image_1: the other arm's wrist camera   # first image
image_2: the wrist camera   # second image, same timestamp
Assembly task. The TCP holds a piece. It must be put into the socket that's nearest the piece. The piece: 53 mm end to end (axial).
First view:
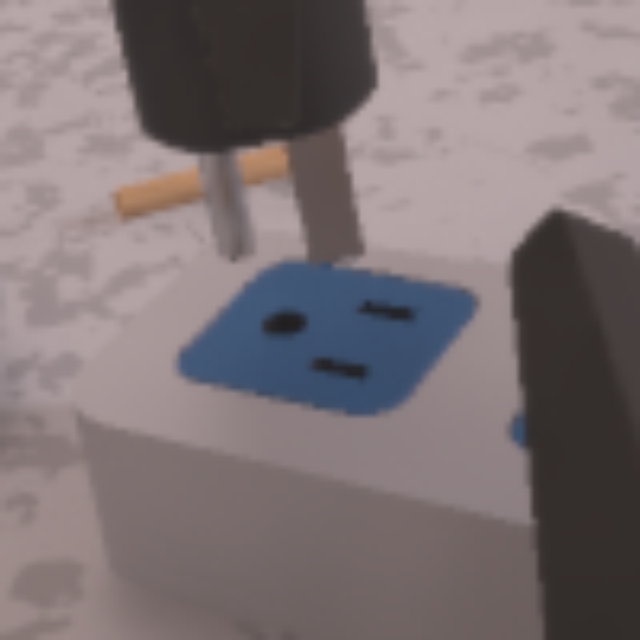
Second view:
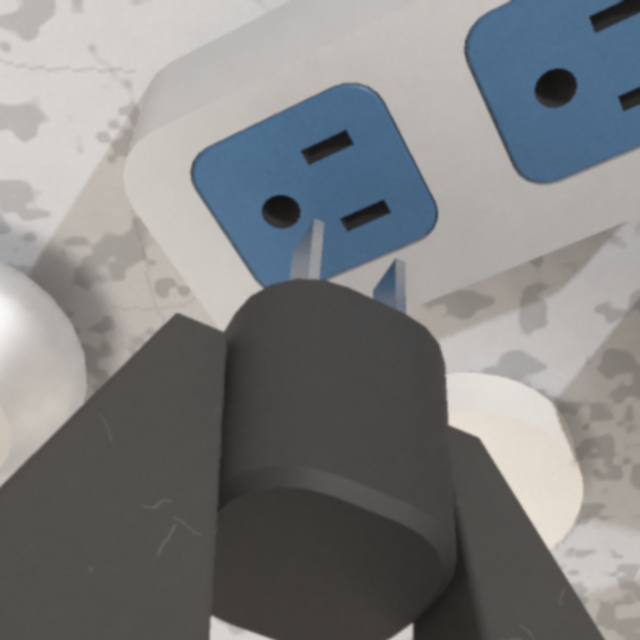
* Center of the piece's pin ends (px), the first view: x=287, y=242
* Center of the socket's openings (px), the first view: x=326, y=332
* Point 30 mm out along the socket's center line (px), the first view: x=293, y=111
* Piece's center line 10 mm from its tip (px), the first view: x=271, y=166
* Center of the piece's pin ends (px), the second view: x=331, y=281
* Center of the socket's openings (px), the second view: x=315, y=196
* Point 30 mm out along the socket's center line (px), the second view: x=314, y=315
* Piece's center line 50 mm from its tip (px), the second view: x=312, y=556
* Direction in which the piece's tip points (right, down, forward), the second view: [0.05, -0.65, 0.75]
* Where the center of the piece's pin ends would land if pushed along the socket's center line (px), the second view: x=331, y=223
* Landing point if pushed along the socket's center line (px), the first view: x=305, y=355

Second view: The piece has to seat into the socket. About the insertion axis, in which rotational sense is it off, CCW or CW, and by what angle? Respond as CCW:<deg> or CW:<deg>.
CCW:35

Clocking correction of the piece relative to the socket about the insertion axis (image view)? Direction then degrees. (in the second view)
CW 35 deg

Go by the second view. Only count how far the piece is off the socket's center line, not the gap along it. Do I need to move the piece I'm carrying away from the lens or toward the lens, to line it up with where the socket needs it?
I need to move it toward the lens.

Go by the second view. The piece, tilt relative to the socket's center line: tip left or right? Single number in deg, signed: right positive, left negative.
+3

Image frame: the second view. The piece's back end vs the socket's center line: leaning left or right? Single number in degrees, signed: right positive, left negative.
-3

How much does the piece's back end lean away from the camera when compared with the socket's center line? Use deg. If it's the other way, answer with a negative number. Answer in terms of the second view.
+1

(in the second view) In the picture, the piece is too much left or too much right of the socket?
Too much right
